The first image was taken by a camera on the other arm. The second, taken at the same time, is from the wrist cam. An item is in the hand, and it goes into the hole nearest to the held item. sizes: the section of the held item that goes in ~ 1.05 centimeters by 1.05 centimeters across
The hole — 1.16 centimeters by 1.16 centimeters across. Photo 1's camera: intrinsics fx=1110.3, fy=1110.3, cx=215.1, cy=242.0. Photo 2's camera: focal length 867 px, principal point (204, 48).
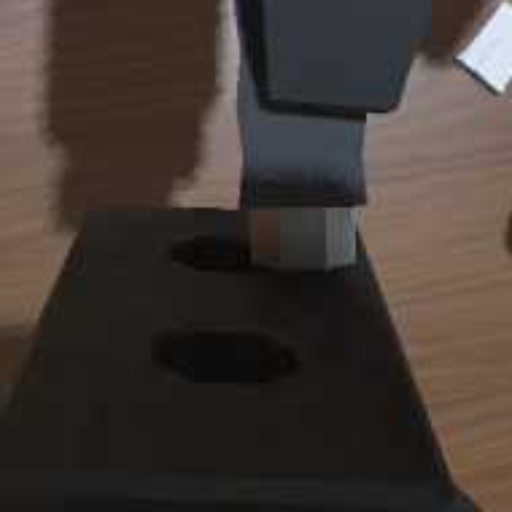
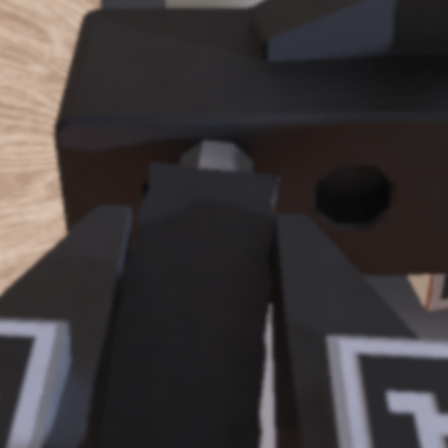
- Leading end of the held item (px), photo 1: (302, 259)
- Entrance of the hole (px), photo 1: (229, 253)
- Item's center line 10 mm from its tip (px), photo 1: (301, 161)
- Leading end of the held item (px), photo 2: (217, 167)
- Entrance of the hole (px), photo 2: (181, 199)
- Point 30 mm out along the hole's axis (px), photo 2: (174, 361)
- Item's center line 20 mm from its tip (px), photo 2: (201, 273)
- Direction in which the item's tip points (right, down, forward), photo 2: [0.11, -0.57, 0.82]
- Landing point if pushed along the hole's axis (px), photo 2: (217, 161)
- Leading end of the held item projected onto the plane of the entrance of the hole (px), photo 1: (302, 272)

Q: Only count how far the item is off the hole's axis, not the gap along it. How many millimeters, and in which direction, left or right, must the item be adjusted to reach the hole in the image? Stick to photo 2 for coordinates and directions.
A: 5 mm, left

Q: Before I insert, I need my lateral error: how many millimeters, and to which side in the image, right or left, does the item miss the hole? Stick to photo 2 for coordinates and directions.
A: 5 mm, right

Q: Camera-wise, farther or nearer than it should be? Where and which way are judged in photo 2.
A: Nearer

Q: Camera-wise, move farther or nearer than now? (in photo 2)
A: Farther

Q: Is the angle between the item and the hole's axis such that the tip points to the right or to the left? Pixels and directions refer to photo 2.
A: Right

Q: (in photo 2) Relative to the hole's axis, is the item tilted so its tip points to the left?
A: No

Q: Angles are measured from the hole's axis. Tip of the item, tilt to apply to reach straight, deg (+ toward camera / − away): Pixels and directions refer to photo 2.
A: -4°

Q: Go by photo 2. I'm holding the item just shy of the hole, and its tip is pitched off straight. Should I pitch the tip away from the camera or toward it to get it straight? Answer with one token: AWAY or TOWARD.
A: AWAY

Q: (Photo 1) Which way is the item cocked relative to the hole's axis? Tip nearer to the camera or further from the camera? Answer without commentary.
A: Nearer
